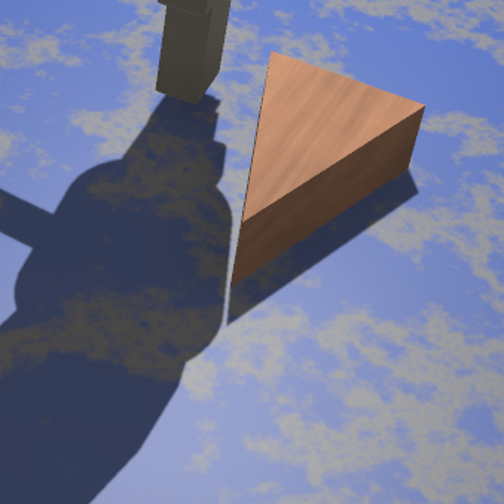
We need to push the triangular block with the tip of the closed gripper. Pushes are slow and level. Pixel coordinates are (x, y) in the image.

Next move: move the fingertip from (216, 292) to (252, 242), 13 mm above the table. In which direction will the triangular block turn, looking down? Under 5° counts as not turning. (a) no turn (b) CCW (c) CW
a
